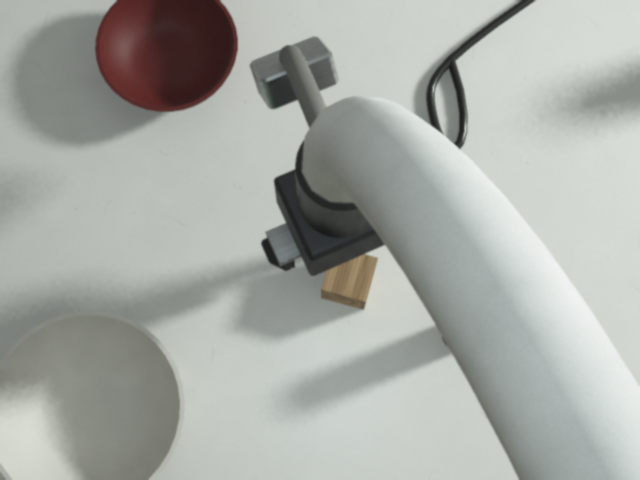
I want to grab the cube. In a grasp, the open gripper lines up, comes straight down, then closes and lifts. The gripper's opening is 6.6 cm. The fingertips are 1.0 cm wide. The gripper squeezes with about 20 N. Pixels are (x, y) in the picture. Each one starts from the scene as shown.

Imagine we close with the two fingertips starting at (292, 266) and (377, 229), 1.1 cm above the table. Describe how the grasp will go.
It slips out as the fingers close.

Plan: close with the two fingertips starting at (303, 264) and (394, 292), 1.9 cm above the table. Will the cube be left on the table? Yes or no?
No

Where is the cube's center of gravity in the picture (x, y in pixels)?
(349, 278)

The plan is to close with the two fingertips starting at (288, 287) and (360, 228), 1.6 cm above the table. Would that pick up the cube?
No

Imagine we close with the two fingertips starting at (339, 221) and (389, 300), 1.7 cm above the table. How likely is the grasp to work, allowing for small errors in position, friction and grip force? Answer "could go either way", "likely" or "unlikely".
unlikely

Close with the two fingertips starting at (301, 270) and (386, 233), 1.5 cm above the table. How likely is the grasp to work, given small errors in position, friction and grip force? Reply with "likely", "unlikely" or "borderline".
unlikely

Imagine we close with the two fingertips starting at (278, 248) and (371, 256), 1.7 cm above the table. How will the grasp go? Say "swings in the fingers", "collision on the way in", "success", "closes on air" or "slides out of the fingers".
collision on the way in

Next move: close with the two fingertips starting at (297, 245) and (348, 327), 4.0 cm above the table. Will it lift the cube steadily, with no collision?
No.

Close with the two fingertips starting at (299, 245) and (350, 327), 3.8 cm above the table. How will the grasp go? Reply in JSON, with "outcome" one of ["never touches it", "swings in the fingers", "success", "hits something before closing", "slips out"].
{"outcome": "never touches it"}
